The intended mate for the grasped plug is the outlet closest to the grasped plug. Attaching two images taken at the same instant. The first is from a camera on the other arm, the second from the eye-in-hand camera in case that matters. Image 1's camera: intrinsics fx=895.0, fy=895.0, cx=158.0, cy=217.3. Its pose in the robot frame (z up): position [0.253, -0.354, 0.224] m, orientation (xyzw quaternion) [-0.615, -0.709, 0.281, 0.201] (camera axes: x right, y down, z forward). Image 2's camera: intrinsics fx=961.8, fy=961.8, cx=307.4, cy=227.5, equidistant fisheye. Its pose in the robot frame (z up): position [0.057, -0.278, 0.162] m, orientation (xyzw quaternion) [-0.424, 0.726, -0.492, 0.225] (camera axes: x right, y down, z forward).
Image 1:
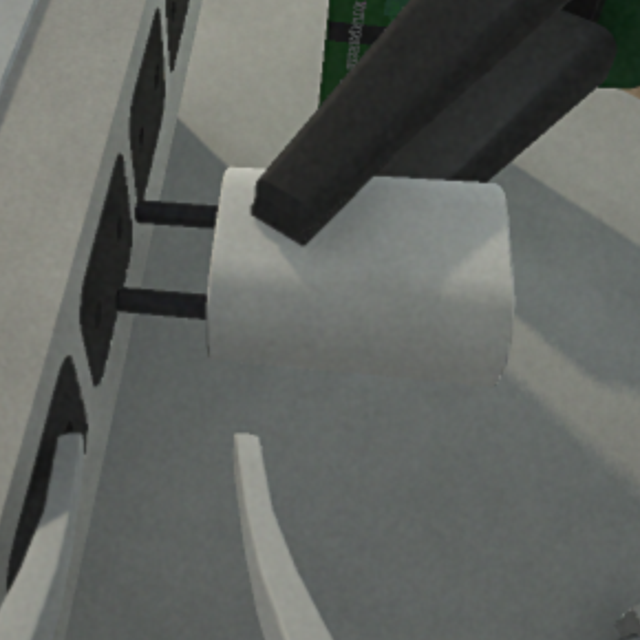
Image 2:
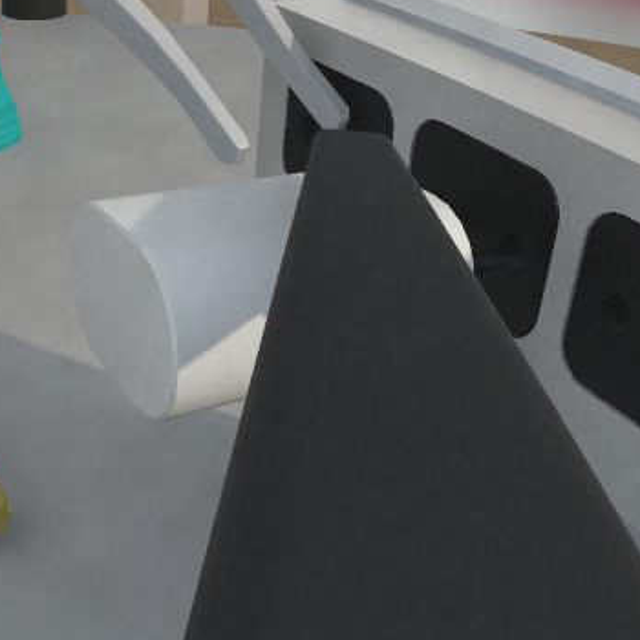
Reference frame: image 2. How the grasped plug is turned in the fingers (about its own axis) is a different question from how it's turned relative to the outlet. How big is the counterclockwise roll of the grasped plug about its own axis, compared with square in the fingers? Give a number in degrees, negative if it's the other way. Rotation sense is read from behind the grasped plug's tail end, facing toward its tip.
4
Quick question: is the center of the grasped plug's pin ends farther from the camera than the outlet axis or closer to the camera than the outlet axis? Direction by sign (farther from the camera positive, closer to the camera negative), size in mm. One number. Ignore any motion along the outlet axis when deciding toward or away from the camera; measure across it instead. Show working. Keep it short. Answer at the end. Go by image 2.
Image 2: tip at (476, 237), outlet at (471, 226)
Image 1: tip at (127, 253), outlet at (109, 270)
Let g be the gap along the axis, d the offset away from image 2's camera, and s the offset downward in image 2
s ≈ 2.0 mm
In image 2 it looks -0.3 mm out along the axis: 0.75 g + 0.66 d - 0.01 s = -0.3
In image 1 it looks -3.2 mm across the axis (down is positive): 1.0 d + 0.07 s = -3.2
Solving: g = 2.6 mm, d = -3.3 mm
Final answer: -3.3
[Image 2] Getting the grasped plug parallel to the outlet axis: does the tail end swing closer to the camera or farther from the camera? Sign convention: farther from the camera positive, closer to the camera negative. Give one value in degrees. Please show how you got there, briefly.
Tip at (476, 237)
50 mm back along its center line: (203, 291)
If it were straight, that would be at (202, 296)
The difference has a component of 1.7 px closer to the camera
At about 3.08 px/mm, that's 1.7 / 3.08 = 0.6 mm
Its tail end leans asin(0.6 / 50) = 1° that way, so its tip points farther from the camera
Final answer: 1
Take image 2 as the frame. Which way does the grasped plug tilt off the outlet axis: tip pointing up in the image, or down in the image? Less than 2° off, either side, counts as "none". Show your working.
Tip at (476, 237)
50 mm back along its center line: (203, 291)
If it were straight, that would be at (202, 296)
The difference has a component of 5.0 px up in the image
At about 7.38 px/mm, that's 5.0 / 7.38 = 0.7 mm
Its tail end leans asin(0.7 / 50) = 1° that way, so its tip points down in the image
Final answer: none
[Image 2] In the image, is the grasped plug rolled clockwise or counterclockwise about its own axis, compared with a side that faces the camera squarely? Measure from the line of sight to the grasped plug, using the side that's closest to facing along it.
clockwise
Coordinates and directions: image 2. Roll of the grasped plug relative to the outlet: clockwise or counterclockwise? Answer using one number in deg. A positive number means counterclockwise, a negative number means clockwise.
4
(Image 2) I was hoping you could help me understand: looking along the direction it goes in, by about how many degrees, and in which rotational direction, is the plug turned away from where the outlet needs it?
4° counterclockwise
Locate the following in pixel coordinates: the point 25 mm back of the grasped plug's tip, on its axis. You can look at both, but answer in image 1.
(267, 265)
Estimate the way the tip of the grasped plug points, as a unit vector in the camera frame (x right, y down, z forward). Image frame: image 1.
[-0.98, -0.07, 0.16]
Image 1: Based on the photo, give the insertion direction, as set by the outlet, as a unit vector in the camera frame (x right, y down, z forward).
[-0.99, -0.09, 0.15]
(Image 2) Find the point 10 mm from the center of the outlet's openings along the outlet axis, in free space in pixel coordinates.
(426, 235)
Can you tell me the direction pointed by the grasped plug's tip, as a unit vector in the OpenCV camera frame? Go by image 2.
[0.83, -0.14, 0.53]
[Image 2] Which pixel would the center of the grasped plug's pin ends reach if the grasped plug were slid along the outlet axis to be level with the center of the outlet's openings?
(487, 235)
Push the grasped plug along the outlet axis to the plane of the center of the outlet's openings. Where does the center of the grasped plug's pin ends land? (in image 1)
(113, 252)
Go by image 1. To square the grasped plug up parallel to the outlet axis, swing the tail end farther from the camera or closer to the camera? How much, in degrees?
1° farther
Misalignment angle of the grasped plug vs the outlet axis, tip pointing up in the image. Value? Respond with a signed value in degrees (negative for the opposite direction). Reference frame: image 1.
-1
